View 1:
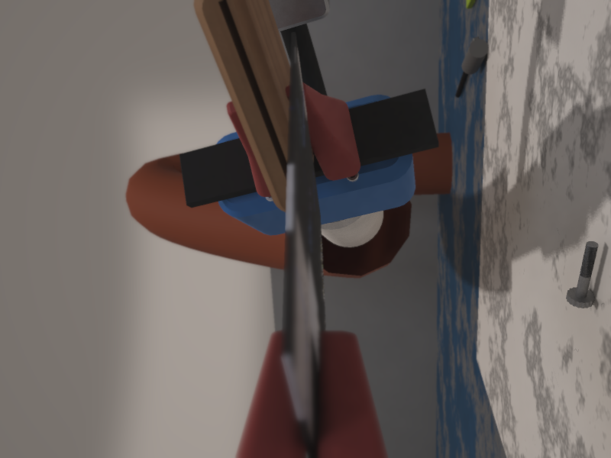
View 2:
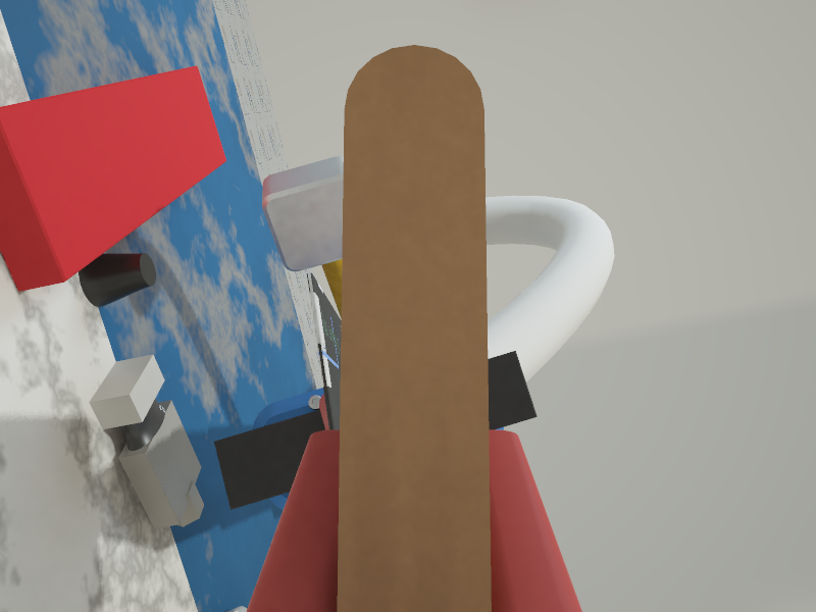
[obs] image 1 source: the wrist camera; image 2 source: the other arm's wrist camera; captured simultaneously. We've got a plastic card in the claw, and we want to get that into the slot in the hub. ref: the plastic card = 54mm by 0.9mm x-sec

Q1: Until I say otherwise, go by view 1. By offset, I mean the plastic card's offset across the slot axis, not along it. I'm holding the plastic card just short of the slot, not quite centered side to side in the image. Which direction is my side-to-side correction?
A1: Leftward.

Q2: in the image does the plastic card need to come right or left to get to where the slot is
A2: left

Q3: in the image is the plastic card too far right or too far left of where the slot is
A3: too far right

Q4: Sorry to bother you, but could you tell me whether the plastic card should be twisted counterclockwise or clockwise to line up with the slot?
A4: Counterclockwise

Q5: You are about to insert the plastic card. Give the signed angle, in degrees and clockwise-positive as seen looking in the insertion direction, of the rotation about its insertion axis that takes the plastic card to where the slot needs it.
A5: -9.6°

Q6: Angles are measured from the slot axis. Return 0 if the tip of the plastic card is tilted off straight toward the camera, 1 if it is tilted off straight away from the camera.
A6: 0

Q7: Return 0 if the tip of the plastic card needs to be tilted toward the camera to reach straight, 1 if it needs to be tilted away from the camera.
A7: 1

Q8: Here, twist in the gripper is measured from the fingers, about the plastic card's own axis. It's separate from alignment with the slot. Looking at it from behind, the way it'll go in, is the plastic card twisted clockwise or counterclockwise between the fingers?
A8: counterclockwise
